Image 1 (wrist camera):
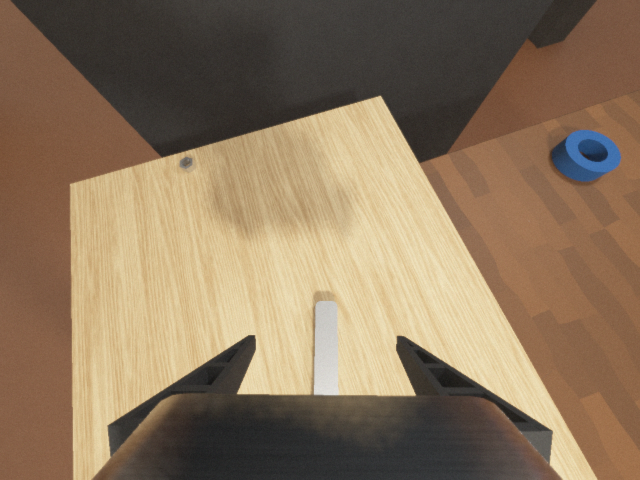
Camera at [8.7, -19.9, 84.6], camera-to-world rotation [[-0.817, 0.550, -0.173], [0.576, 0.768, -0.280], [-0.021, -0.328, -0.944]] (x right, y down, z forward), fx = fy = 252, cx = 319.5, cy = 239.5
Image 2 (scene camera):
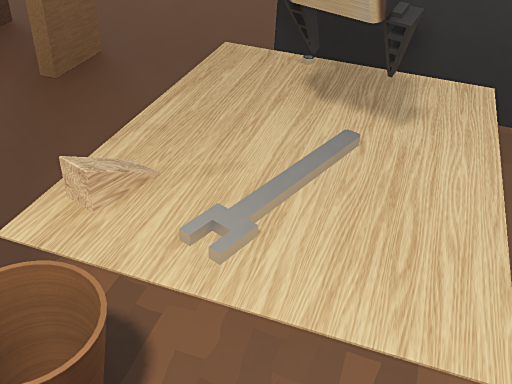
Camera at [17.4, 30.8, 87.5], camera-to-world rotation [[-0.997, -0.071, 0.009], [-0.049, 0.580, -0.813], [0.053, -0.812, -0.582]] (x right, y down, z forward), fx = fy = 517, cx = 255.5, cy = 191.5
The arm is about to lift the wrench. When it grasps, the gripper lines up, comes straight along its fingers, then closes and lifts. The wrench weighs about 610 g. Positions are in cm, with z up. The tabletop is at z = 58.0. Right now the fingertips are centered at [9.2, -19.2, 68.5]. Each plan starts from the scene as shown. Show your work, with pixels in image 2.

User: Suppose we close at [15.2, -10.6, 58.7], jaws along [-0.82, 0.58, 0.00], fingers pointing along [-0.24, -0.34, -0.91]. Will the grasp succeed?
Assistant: Open fingertips: [249, 170] and [318, 203]
Their height above the table: 0.7 cm
Way in: clear.
The fingers overlap it by 0.8 cm from their tips.
Width at the pads: 2.0 cm
Once gripped, the pads press on it head-on.
Weight: about 610 g
Center of mass: [281, 187]
The pads can hold that.
Answer: Yes.

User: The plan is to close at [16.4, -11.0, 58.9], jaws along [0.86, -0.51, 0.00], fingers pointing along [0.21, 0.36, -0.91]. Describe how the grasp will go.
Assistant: Open fingertips: [236, 167] and [308, 197]
Their height above the table: 0.9 cm
Way in: clear.
The fingers overlap it by 0.6 cm from their tips.
Width at the pads: 2.2 cm
Once gripped, the pads press on it head-on.
Weight: about 610 g
Center of mass: [281, 187]
The pads can hold that.
Answer: It's held firmly, and lifts cleanly.

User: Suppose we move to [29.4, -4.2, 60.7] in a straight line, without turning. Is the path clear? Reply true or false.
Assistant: Path of the gripper's tip: [352, 61] to [118, 198]
Height above the table: 10.5 cm to 2.7 cm
After 24.1 cm, a finger hits the wedge at [107, 170].
Answer: false

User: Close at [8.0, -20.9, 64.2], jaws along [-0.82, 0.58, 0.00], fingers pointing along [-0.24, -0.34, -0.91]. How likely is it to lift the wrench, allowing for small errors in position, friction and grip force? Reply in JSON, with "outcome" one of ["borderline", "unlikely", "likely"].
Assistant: Open fingertips: [322, 83] and [390, 107]
Their height above the table: 6.2 cm
Way in: clear.
Between the pads: nothing. They close 11.2 cm to the side of it.
Answer: {"outcome": "unlikely"}

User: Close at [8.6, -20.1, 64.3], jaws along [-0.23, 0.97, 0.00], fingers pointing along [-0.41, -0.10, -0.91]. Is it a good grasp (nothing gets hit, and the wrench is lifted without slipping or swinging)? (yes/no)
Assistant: Open fingertips: [338, 80] and [363, 115]
Their height above the table: 6.3 cm
Way in: clear.
Between the pads: nothing. They close 5.3 cm short of it.
Answer: no

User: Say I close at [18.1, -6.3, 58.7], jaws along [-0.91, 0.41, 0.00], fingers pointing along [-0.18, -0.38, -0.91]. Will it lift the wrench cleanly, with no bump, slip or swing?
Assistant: Open fingertips: [212, 197] and [293, 226]
Their height above the table: 0.7 cm
Way in: clear.
The fingers overlap it by 0.8 cm from their tips.
Width at the pads: 2.3 cm
Once gripped, the pads press on it about 10° from head-on.
Weight: about 610 g
Center of mass: [281, 187]
That's more twist than the pads can resist.
Answer: No.
